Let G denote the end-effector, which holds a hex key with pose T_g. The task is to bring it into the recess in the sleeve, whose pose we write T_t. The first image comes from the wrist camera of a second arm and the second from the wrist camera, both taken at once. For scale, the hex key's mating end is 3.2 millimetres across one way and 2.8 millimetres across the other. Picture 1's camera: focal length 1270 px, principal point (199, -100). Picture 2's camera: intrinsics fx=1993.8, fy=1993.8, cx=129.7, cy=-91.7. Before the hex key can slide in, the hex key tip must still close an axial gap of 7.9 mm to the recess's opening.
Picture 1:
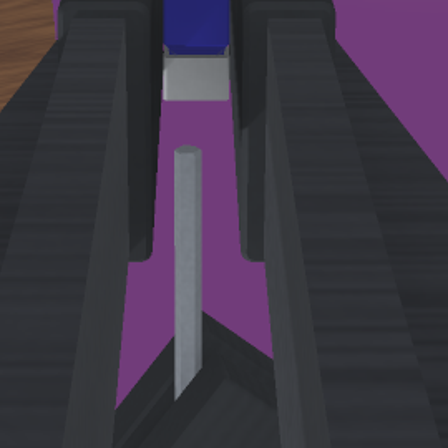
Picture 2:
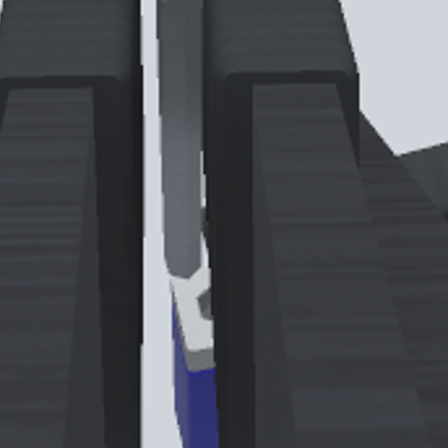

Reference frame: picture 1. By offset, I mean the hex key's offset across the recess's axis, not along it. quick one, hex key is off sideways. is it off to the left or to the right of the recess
to the left

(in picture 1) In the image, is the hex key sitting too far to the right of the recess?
No

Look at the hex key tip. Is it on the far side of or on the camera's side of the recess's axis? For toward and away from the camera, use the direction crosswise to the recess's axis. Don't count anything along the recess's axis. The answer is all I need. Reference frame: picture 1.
far side

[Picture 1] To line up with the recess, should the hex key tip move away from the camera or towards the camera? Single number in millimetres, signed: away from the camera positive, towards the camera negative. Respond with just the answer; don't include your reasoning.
-2.8
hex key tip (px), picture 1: (188, 149)
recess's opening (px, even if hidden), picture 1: (196, 91)
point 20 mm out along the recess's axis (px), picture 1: (196, 256)
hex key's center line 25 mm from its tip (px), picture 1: (188, 348)
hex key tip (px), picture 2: (182, 263)
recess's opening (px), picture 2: (217, 304)
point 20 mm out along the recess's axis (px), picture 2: (219, 204)
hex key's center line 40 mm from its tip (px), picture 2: (179, 18)
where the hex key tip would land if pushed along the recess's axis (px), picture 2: (183, 300)
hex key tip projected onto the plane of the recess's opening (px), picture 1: (188, 84)
